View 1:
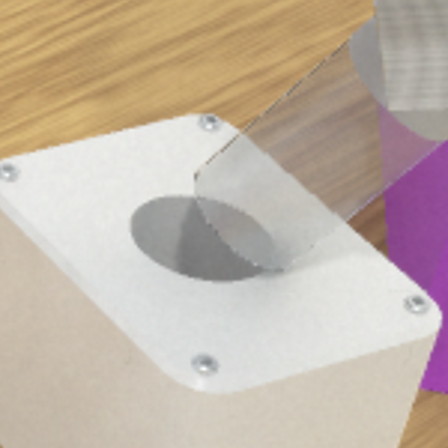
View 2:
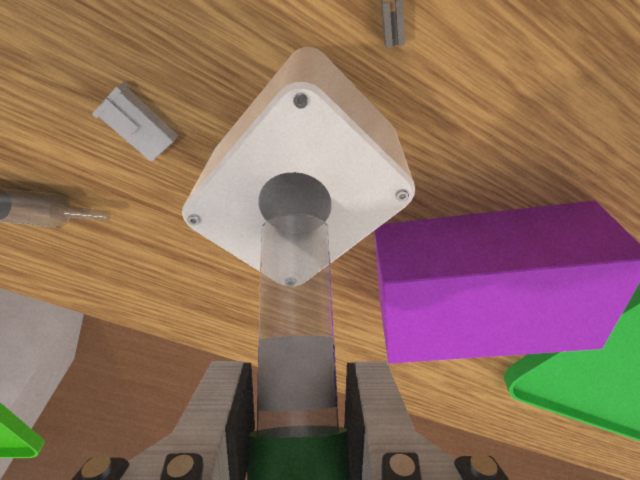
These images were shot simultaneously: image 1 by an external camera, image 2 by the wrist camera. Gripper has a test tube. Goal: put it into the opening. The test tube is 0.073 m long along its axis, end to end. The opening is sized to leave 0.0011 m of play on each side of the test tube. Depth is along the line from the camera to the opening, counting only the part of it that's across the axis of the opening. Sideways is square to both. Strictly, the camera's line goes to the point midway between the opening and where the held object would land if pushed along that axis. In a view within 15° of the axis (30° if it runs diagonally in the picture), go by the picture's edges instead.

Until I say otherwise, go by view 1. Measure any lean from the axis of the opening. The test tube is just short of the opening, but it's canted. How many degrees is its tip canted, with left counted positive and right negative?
+30°
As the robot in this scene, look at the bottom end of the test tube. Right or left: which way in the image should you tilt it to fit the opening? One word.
right
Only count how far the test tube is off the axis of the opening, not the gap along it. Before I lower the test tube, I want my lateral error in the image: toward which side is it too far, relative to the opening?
The right.
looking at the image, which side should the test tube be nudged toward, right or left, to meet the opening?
left
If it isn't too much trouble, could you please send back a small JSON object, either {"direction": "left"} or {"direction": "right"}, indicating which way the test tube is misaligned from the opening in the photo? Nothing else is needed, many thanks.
{"direction": "right"}
